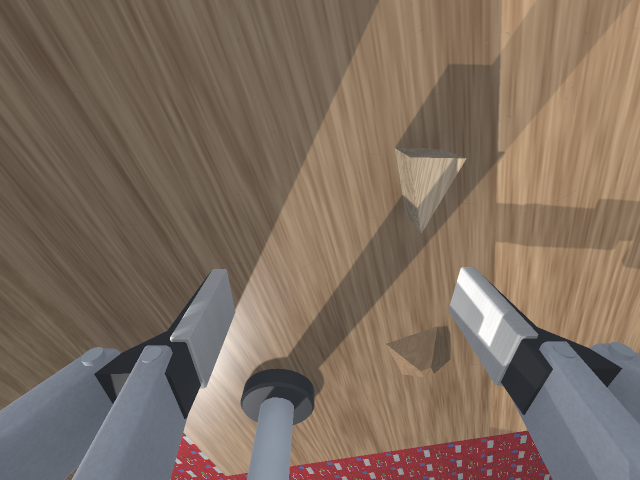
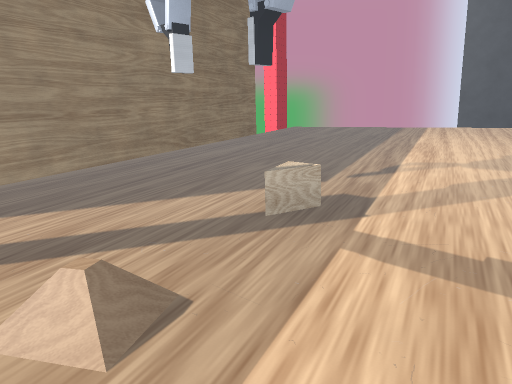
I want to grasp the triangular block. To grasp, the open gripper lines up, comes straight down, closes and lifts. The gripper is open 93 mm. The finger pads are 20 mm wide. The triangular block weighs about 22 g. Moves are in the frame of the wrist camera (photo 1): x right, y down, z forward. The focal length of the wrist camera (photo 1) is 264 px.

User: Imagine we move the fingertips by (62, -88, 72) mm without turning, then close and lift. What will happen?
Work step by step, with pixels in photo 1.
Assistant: Open fingertips: (356, 144) and (490, 143)
Their height above the table: 16 mm
Way in: clear.
The fingers overlap it by 21 mm from their tips.
Width at the pads: 35 mm
Once gripped, the pads press on it head-on.
Weight: about 22 g
Center of mass: (422, 178), 17 mm horizontally from the middle of where it's gripped
The pads can hold that.
Answer: It's held firmly, and lifts cleanly.
